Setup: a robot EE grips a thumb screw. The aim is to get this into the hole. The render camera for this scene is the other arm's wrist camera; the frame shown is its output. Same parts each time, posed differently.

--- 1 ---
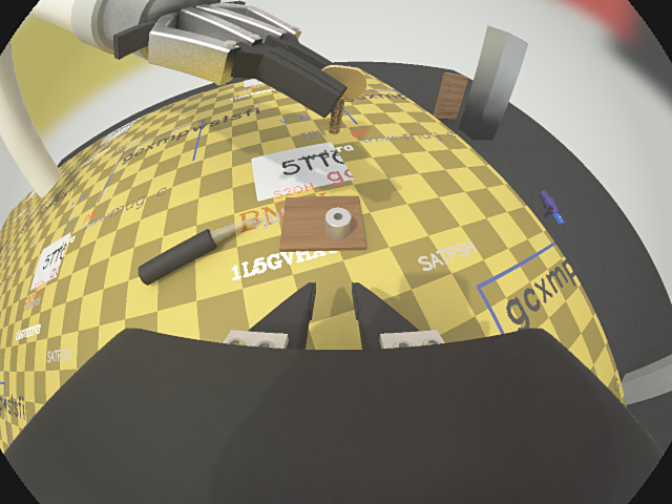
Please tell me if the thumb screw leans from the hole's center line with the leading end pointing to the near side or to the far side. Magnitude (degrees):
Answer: 1.9° to the far side
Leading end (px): [333, 132]
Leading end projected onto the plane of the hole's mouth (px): [332, 214]
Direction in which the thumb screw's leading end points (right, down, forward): [-0.12, 0.52, 0.85]
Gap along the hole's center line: 63.4 mm

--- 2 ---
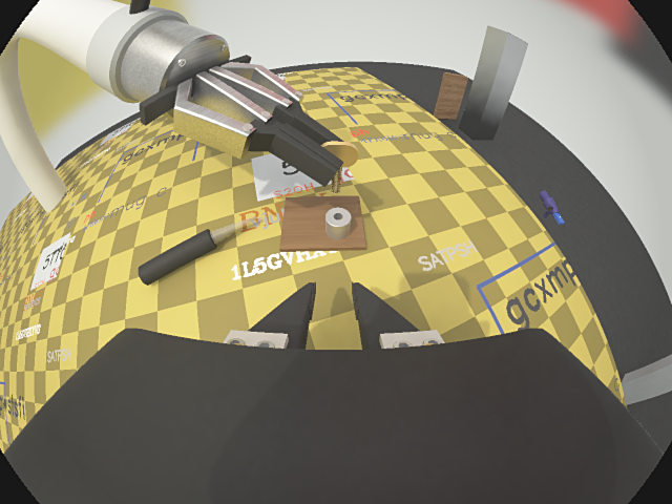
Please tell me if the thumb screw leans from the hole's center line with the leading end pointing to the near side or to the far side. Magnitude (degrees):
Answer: 1.6° to the far side
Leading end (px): [335, 190]
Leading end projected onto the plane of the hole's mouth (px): [335, 214]
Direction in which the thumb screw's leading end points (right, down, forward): [-0.04, 0.52, 0.85]
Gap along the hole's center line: 21.7 mm

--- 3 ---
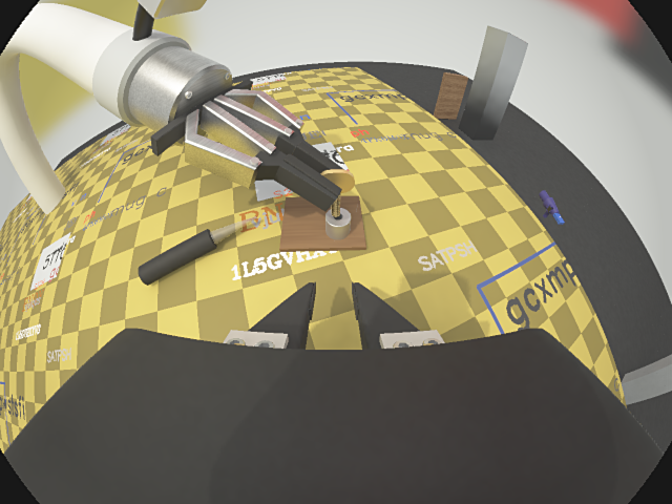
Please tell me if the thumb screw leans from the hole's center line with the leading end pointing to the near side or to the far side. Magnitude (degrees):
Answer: 2.4° to the near side
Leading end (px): [335, 213]
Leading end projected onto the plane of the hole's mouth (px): [335, 216]
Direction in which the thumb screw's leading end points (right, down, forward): [0.00, 0.58, 0.81]
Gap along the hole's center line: 2.4 mm

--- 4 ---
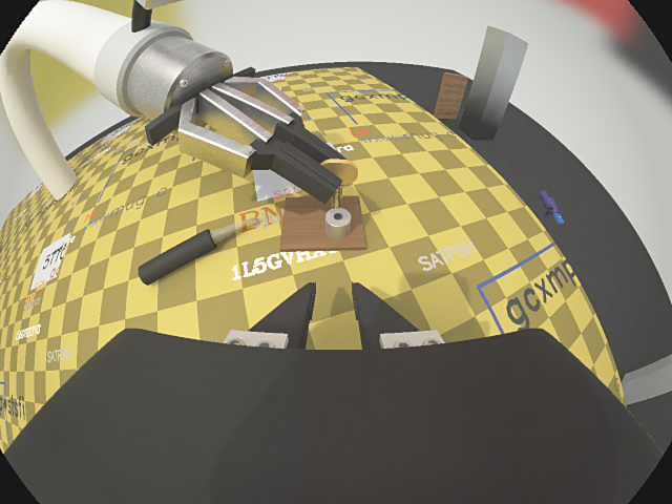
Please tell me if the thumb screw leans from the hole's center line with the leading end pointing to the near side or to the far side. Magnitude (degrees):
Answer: 0.7° to the far side
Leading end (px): [336, 206]
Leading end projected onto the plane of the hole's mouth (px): [336, 219]
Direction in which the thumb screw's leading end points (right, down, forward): [-0.02, 0.54, 0.84]
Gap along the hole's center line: 13.2 mm

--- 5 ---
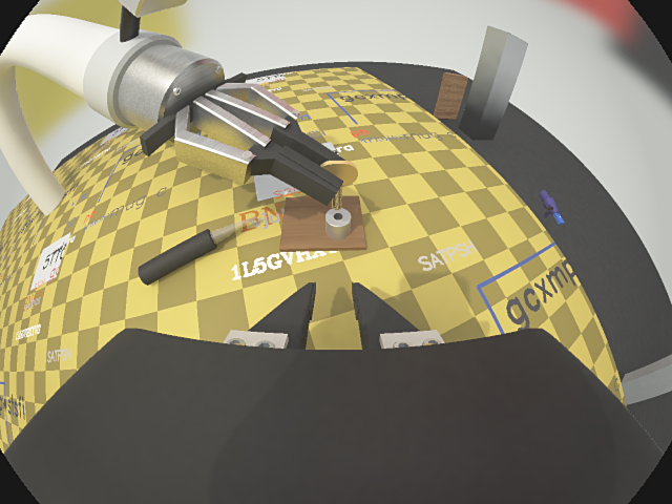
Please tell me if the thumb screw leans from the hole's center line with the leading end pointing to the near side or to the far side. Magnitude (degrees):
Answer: 0.0°
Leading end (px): [337, 207]
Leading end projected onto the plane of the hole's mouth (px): [336, 220]
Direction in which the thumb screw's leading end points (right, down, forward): [-0.01, 0.55, 0.84]
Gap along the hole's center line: 12.4 mm

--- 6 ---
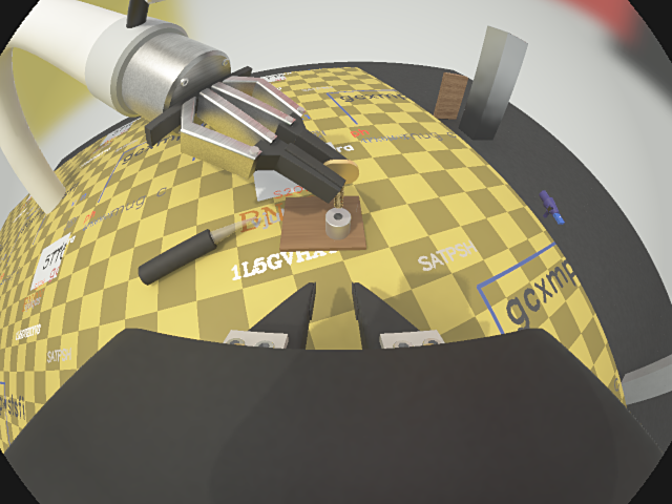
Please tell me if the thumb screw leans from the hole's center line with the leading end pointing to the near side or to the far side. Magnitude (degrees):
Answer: 0.0°
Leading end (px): [338, 205]
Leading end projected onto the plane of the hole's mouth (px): [338, 216]
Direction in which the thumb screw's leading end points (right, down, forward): [-0.01, 0.55, 0.84]
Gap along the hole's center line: 10.6 mm
